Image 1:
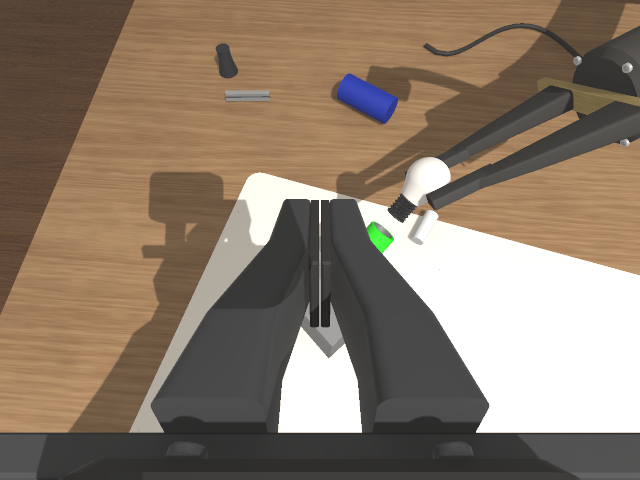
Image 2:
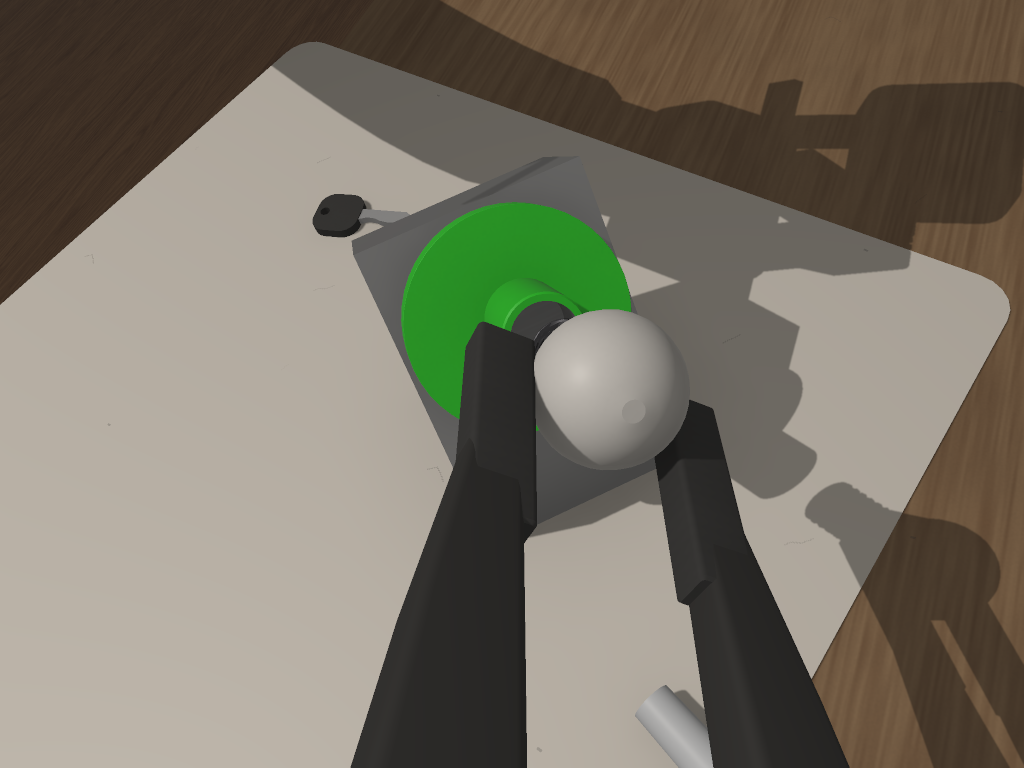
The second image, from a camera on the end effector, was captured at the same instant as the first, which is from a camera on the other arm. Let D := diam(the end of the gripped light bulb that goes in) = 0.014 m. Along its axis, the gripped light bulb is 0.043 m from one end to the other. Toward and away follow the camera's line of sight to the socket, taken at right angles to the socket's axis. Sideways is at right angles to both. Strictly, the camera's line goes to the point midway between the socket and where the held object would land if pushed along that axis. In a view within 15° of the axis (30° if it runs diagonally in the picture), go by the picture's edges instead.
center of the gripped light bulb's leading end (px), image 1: (395, 216)
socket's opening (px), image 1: (383, 230)
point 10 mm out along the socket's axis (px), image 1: (393, 219)
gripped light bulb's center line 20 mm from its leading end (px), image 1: (416, 192)
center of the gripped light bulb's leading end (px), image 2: (563, 351)
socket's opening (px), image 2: (545, 336)
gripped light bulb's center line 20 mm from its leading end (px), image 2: (591, 375)
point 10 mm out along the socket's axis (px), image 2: (556, 346)
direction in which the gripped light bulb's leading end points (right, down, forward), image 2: [-0.19, -0.25, 0.95]
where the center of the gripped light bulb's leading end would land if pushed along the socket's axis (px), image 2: (549, 339)
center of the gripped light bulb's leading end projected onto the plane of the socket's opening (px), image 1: (383, 229)
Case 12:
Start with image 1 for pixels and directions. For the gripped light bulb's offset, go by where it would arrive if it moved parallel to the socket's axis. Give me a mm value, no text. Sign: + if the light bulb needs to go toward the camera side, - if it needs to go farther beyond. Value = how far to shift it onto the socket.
1
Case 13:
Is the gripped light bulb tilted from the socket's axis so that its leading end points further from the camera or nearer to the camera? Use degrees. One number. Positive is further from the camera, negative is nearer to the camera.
0
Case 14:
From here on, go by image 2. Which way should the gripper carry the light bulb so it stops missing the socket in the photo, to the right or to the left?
It should carry it to the left.
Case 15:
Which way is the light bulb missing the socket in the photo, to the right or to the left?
It's missing it to the right.
